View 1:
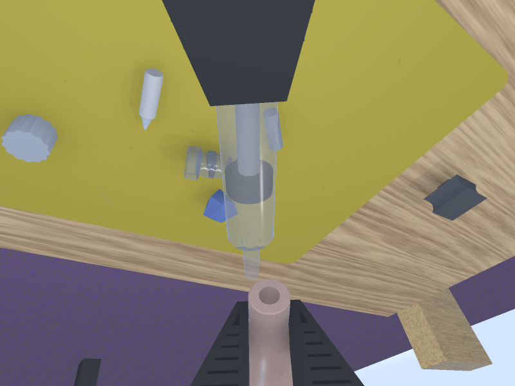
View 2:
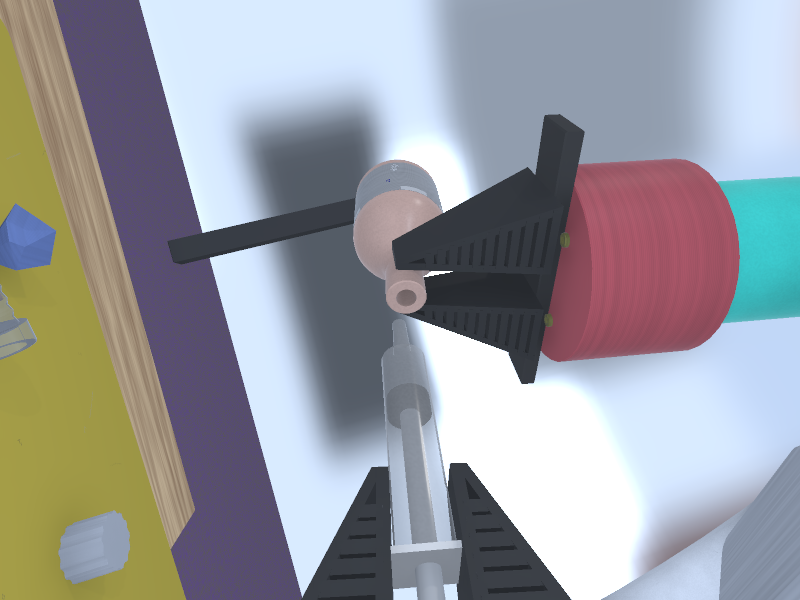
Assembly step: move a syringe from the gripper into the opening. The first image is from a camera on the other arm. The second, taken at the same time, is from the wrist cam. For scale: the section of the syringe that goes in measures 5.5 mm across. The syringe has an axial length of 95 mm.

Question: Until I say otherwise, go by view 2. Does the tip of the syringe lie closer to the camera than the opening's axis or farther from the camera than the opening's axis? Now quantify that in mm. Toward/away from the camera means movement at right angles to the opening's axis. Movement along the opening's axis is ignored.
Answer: 5 mm farther
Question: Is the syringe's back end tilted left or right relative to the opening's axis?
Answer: Right
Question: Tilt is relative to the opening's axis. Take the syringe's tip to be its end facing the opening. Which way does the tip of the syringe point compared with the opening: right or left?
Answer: Left
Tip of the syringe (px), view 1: x=251, y=274
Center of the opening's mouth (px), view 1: x=269, y=295
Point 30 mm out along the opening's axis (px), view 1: x=270, y=225
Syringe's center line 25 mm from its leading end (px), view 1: x=250, y=215
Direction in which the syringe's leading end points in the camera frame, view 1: [0.01, 0.81, 0.59]
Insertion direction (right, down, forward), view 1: [0.01, 0.83, 0.56]
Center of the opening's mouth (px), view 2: x=406, y=298
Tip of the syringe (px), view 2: x=399, y=324
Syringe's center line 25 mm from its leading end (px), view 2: x=405, y=376
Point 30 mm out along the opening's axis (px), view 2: x=411, y=357
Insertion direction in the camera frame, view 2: [-0.04, -0.58, 0.81]
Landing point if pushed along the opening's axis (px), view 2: x=398, y=311
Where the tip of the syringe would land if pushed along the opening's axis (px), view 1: x=252, y=288
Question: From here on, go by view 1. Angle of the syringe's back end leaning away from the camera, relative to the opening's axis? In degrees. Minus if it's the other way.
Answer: -2
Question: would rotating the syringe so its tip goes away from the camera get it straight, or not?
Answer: no
